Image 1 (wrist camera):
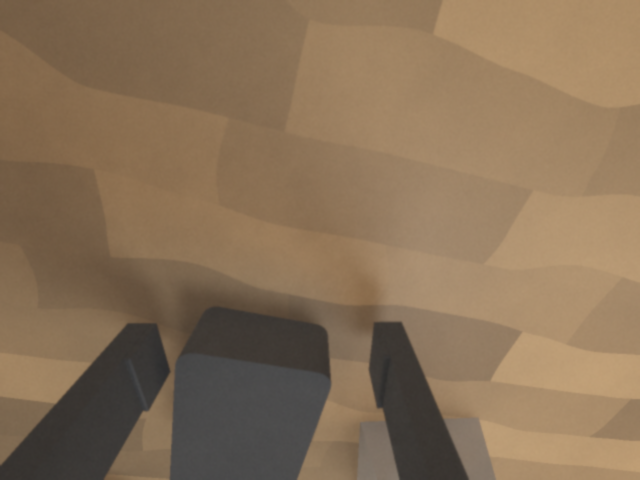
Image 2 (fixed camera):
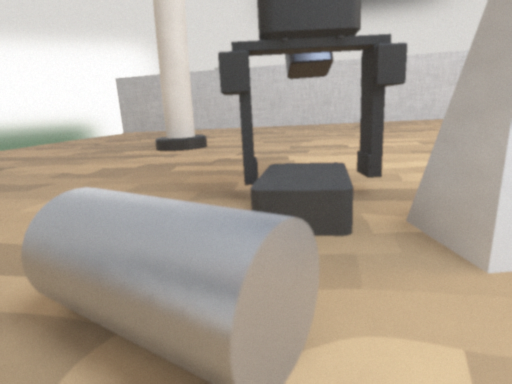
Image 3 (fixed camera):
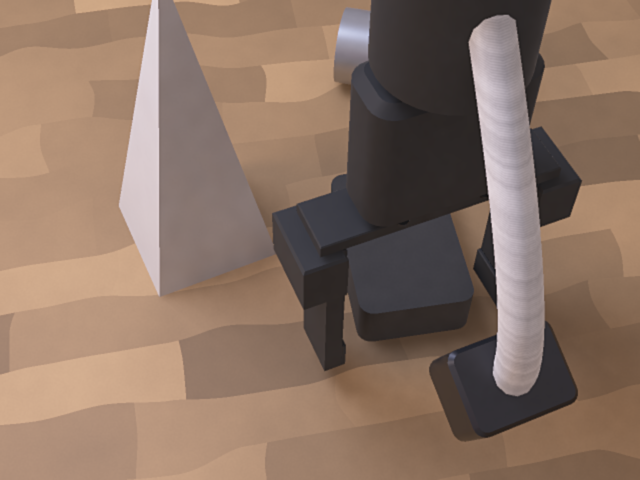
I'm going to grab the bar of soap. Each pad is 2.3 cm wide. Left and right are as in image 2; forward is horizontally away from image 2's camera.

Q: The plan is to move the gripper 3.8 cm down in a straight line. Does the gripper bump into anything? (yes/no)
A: yes
